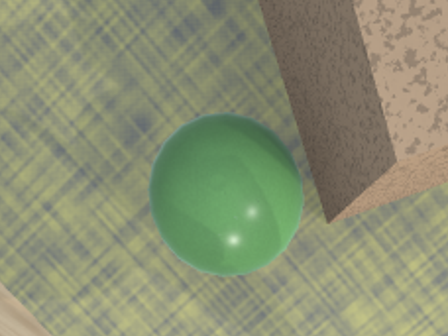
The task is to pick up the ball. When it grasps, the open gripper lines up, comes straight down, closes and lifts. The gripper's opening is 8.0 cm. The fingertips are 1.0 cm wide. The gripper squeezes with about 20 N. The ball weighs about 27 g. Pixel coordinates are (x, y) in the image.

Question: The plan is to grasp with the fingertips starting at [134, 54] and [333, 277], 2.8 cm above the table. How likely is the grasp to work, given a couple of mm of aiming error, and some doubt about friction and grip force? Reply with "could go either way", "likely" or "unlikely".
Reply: could go either way
